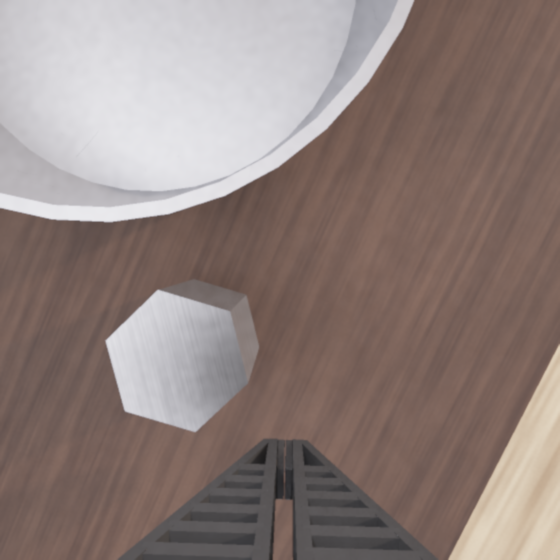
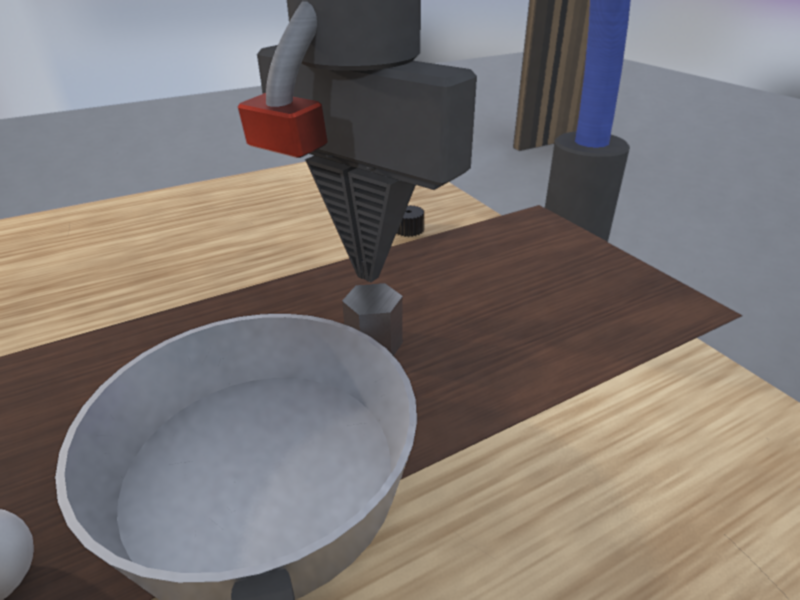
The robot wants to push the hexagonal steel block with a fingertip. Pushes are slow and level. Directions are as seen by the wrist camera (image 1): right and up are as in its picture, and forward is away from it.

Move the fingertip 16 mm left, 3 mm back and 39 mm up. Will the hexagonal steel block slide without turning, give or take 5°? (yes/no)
no

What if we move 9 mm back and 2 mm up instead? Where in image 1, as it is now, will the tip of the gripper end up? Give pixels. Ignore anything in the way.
(285, 459)
